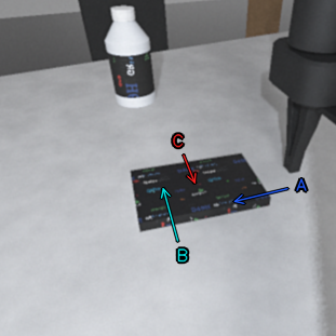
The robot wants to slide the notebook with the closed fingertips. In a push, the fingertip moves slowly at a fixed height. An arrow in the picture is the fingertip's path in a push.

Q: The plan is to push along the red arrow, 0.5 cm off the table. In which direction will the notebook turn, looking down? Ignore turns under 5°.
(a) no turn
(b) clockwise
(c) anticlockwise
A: a
